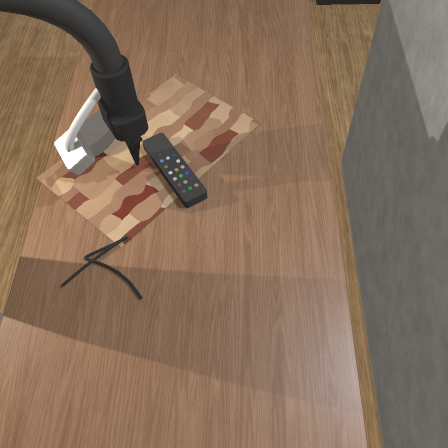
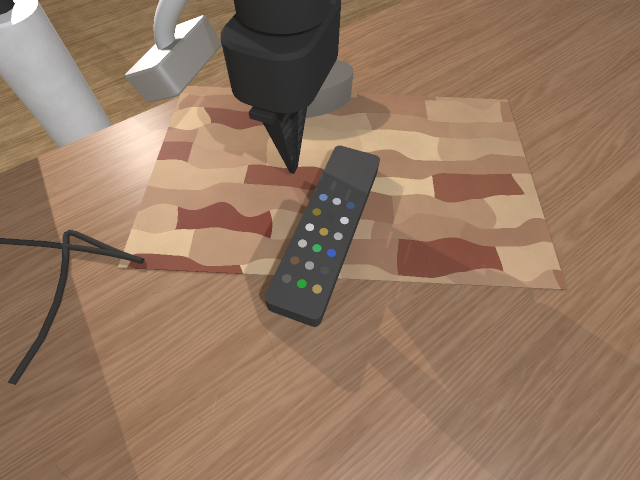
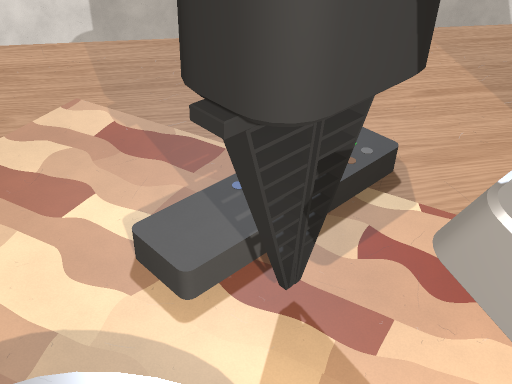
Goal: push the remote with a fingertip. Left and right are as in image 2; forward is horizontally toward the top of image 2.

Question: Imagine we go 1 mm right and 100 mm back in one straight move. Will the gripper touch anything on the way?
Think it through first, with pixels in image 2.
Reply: Path of the gripper's tip: [293, 169] to [290, 268]
Height above the table: 9 mm to 9 mm
After 73 mm, a finger hits the remote at [295, 231].
Answer: Yes
